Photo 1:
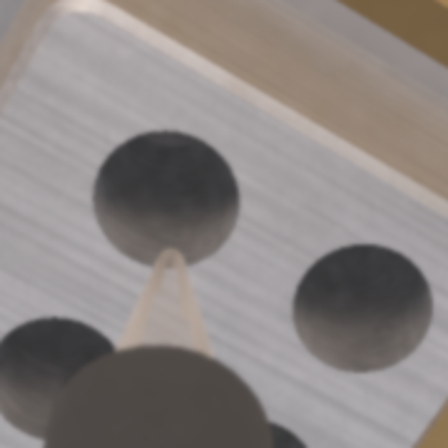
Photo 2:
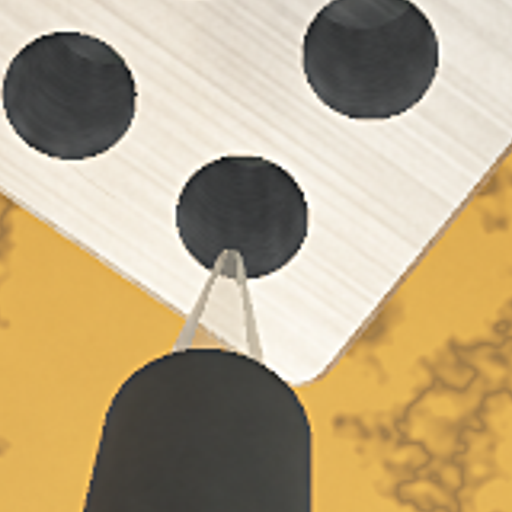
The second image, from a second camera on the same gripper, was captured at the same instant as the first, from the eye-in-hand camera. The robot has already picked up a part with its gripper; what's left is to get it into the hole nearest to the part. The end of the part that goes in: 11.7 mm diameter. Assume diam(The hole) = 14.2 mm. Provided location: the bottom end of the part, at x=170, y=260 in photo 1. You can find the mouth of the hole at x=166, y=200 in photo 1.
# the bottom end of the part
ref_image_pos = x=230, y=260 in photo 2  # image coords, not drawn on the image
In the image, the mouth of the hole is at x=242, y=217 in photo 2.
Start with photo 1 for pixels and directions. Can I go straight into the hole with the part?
Yes. It's lined up and straight, so guide it straight in.
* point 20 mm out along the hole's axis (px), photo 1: x=160, y=284
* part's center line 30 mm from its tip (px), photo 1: x=161, y=408
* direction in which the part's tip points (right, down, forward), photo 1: [-0.07, -0.50, 0.86]
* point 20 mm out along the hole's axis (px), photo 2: x=233, y=295
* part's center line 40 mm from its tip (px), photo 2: x=204, y=466
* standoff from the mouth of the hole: 1.32 cm
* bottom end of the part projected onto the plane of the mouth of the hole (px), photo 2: x=236, y=211
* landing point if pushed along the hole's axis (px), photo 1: x=173, y=207
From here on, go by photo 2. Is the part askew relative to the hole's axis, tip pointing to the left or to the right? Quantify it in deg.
0°
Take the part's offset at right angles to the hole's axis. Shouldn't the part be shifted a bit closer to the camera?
No
